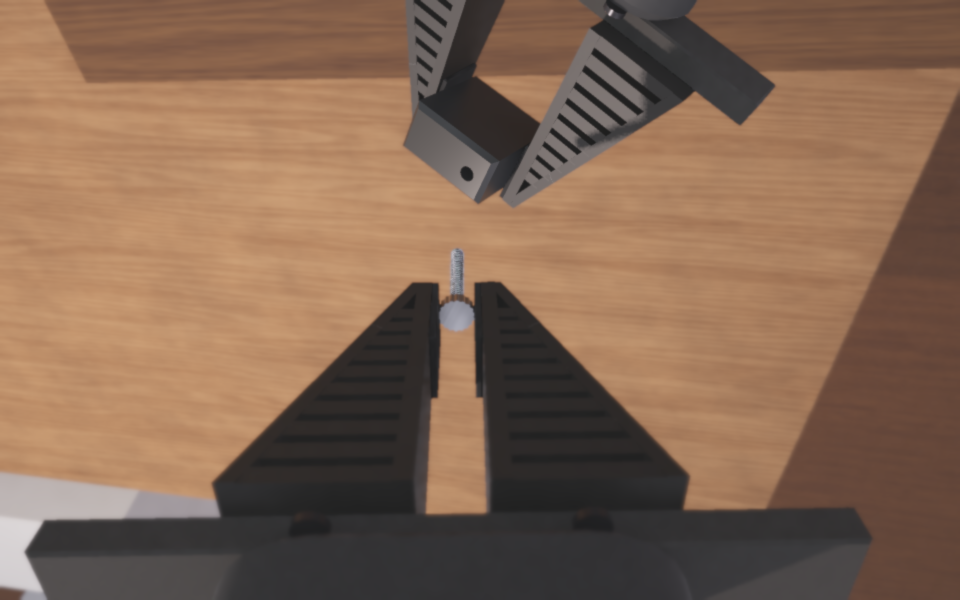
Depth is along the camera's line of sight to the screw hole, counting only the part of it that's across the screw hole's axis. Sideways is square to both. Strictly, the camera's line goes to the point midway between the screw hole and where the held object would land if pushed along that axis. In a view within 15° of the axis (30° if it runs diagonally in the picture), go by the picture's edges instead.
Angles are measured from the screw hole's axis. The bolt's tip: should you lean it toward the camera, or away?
toward

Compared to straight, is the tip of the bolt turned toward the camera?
No

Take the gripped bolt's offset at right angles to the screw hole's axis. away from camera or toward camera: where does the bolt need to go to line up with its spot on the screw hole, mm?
away from camera, 3.7 mm

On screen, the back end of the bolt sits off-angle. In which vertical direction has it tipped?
Down

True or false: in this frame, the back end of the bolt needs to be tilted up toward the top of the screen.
True

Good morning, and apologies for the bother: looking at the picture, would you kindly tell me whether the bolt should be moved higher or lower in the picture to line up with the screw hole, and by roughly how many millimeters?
Higher, by 14.7 mm

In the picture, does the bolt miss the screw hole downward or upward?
It misses downward in the picture.
